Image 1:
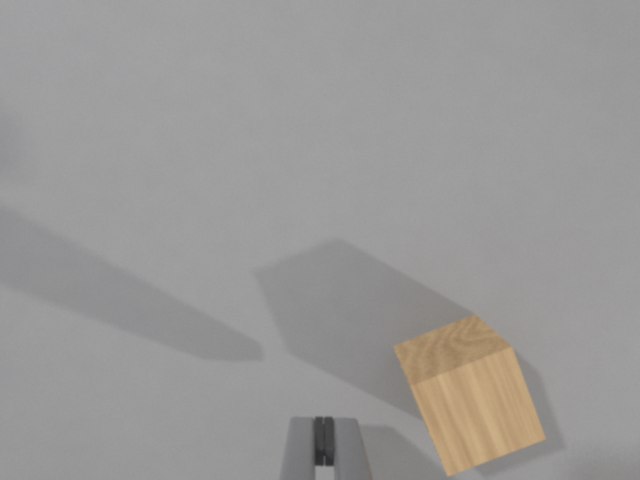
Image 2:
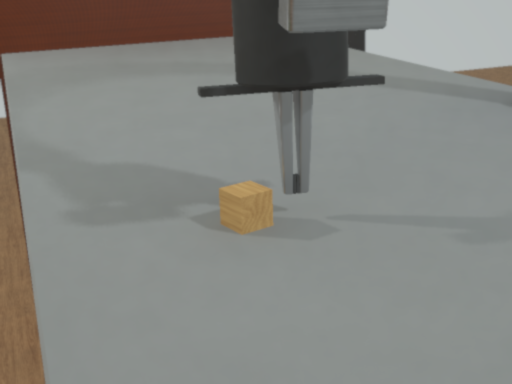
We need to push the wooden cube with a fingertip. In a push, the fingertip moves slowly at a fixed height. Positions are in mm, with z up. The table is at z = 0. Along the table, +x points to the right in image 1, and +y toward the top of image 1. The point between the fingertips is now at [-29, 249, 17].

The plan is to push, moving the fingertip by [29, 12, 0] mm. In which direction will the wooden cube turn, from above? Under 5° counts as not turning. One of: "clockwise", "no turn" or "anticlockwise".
clockwise
